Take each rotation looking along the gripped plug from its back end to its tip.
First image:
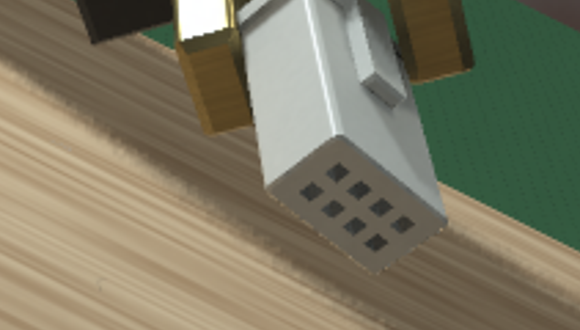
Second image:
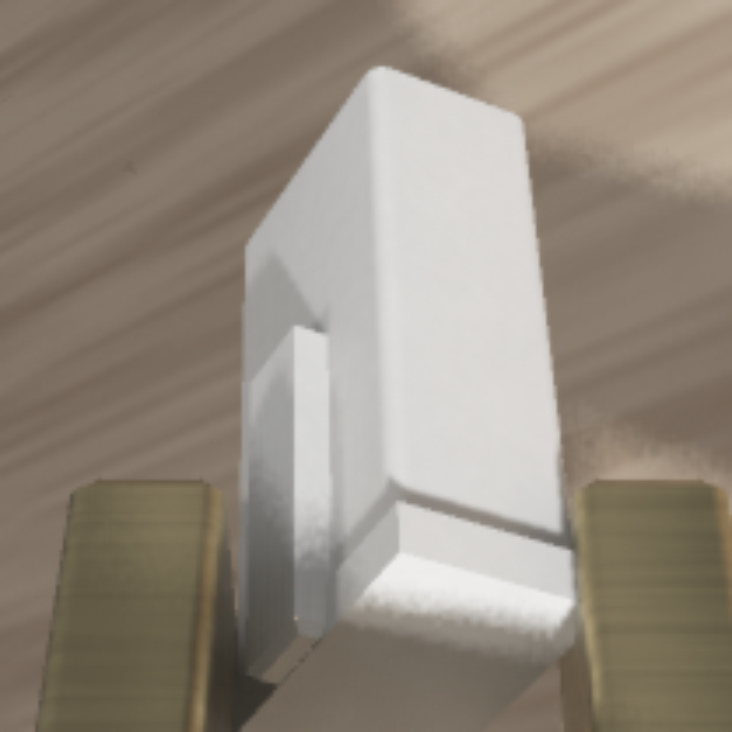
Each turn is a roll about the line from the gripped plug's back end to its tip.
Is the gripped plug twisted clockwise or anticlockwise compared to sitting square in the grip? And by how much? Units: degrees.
Clockwise, 28 degrees

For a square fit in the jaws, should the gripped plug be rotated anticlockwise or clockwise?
Anticlockwise

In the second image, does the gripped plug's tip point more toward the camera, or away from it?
Away
